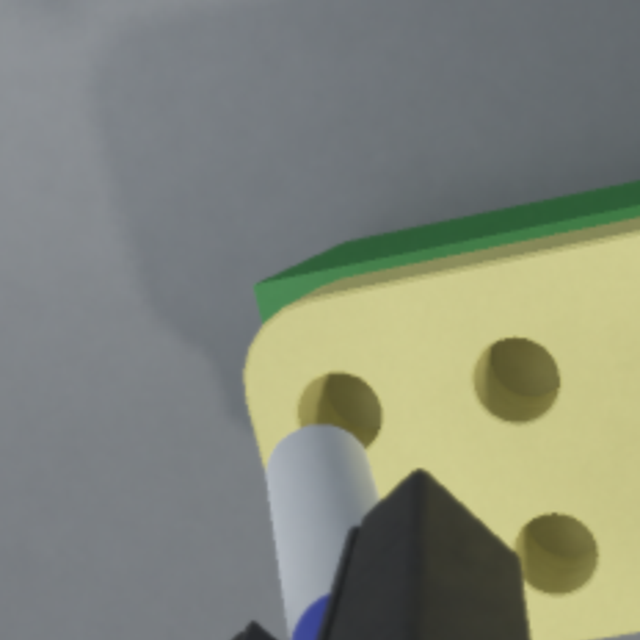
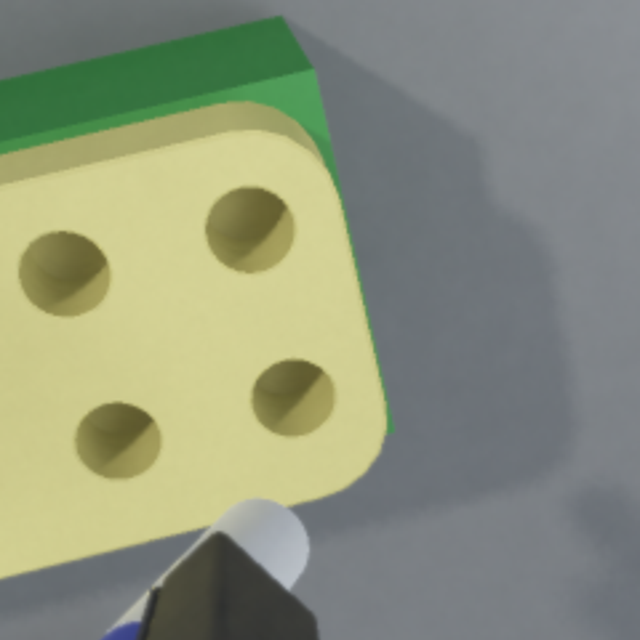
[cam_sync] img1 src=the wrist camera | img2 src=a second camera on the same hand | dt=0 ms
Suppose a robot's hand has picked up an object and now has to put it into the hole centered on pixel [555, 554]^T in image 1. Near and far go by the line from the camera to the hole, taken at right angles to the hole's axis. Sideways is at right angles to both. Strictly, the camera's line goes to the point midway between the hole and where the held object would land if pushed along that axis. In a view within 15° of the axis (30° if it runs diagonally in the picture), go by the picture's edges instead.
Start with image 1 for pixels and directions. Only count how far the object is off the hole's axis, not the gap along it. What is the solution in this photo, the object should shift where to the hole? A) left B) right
B

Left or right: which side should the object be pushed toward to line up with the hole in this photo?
right

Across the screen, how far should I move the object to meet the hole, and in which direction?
28.3 mm to the right

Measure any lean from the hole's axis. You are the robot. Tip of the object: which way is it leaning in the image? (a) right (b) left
b

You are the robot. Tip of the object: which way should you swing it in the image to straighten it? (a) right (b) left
a

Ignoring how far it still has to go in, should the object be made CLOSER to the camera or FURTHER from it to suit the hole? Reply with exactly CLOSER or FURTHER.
FURTHER

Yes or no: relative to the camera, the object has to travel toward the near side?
No

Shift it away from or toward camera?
Away
